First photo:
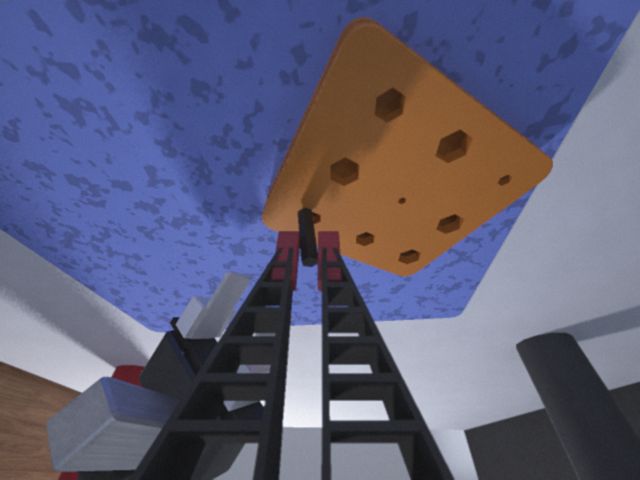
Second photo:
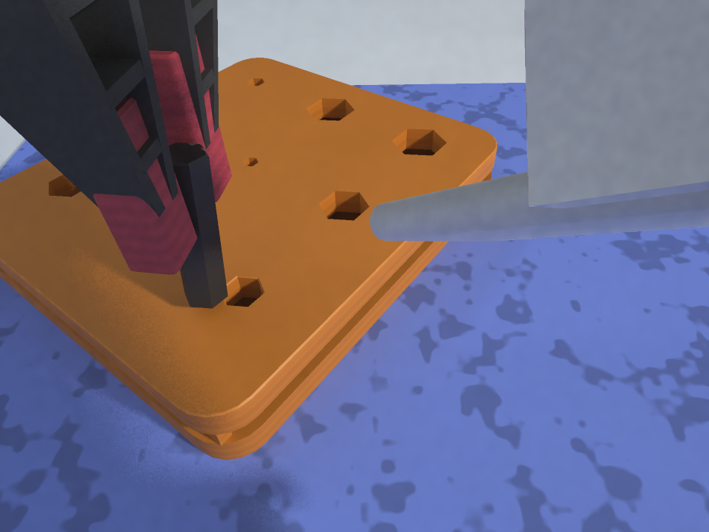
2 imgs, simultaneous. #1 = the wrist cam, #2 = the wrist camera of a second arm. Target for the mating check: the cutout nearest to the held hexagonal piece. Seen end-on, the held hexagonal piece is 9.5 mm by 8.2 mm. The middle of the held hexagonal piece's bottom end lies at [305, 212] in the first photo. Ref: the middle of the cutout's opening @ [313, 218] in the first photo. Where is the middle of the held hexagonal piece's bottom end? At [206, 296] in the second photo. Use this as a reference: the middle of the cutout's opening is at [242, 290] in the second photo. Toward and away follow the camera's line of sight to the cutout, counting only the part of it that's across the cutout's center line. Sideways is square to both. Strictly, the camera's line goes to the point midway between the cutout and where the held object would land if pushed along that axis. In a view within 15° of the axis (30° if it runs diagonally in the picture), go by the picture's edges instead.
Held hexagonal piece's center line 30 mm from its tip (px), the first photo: [309, 255]
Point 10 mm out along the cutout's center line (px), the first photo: [312, 230]
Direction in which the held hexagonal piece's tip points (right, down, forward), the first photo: [-0.11, -0.78, 0.62]
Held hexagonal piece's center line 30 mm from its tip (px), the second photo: [185, 175]
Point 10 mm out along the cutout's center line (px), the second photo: [233, 259]
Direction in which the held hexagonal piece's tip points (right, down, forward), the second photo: [-0.06, 0.77, 0.63]
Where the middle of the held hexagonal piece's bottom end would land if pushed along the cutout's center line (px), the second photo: [209, 302]
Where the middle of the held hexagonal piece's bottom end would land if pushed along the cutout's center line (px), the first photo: [305, 210]
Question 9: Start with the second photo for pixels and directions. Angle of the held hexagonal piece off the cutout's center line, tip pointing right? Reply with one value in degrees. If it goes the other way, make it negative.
-7
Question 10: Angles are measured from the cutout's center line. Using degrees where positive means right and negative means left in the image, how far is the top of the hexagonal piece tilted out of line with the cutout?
7°
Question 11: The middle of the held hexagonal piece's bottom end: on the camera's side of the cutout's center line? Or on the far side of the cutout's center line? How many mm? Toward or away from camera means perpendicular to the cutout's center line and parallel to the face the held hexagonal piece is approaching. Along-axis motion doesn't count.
Camera's side, 0.5 mm
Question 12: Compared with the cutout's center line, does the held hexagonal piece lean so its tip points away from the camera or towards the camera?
Towards
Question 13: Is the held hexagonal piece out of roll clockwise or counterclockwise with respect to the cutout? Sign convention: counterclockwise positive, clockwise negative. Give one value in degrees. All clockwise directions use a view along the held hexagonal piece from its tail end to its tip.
+5
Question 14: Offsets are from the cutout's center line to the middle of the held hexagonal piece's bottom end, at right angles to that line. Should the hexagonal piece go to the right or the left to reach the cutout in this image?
The right
